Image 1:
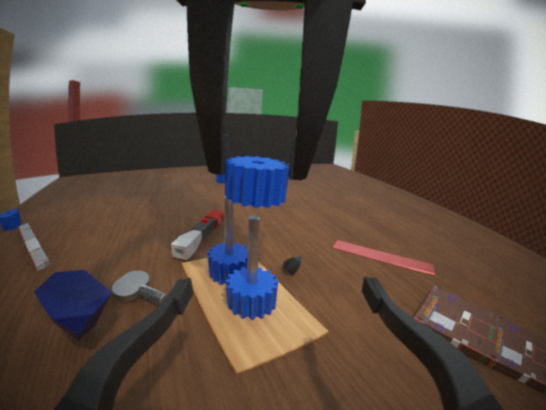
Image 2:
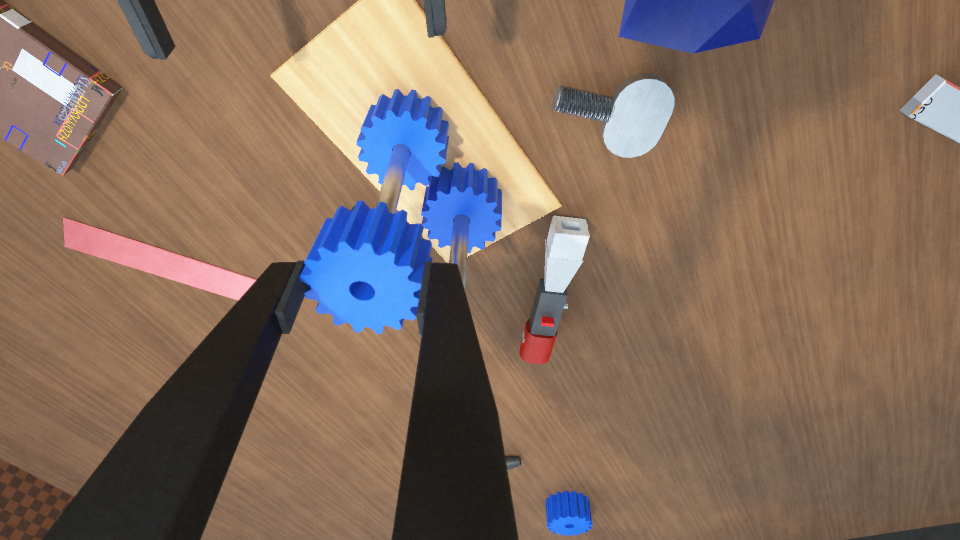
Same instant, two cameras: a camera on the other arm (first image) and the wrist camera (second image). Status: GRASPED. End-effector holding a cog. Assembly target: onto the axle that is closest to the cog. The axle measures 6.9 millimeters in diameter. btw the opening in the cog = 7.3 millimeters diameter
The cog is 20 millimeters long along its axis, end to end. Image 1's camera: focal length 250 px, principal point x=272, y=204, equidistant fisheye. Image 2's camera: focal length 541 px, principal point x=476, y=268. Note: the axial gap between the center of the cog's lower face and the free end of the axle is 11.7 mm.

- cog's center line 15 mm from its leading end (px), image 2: x=365, y=280
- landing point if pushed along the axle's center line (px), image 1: x=254, y=216
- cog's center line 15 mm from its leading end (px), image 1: x=257, y=170
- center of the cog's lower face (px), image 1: x=255, y=196
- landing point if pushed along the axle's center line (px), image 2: x=383, y=225
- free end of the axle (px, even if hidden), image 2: x=382, y=221
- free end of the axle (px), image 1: x=254, y=217
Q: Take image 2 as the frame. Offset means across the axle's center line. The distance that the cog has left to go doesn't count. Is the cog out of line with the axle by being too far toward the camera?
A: No
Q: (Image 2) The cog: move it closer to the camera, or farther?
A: Closer
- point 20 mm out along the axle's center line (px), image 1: x=255, y=183
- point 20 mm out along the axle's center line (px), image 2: x=371, y=261
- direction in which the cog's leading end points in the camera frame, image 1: [-0.10, 0.93, 0.35]
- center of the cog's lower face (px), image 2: x=376, y=248
